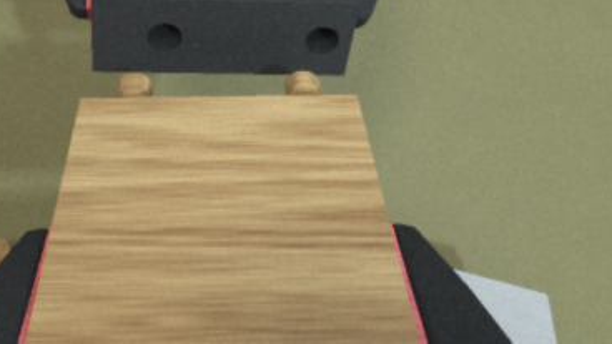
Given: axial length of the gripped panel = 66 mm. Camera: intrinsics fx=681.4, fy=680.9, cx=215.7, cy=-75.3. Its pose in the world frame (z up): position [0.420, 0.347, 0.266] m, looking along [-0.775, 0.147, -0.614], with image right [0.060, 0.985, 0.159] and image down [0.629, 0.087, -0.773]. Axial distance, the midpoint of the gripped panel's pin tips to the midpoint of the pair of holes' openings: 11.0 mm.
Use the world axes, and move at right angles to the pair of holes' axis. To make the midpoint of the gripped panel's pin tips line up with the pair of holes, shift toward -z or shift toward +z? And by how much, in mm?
5.3 mm +z
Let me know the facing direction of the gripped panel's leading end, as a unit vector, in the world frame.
[-0.99, 0.08, -0.14]
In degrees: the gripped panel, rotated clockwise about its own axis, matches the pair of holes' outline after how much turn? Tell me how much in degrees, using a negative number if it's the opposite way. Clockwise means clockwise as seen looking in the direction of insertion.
5
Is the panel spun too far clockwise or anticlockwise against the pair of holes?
anticlockwise
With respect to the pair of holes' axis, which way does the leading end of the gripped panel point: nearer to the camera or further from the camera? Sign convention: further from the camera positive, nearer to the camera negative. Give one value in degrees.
0
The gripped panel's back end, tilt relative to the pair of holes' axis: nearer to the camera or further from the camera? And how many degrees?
0 degrees
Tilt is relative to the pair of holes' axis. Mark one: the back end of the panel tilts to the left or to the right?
left
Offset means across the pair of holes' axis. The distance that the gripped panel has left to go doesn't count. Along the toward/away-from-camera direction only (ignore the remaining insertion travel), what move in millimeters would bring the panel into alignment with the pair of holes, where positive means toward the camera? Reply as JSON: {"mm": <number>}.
{"mm": 3.6}
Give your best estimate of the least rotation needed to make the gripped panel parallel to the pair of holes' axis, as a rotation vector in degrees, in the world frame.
[0, 0, 3]
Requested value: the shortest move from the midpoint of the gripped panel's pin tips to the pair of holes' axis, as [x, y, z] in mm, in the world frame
[-0.6, 6.5, 5.3]
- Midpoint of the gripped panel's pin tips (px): (218, 83)
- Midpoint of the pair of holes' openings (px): (244, 39)
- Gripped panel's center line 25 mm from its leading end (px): (219, 165)
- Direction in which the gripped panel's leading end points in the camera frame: [-0.01, -0.51, 0.86]
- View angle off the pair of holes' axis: 41 degrees
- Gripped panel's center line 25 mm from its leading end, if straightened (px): (225, 165)
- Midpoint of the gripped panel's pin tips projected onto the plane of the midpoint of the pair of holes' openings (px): (216, 53)
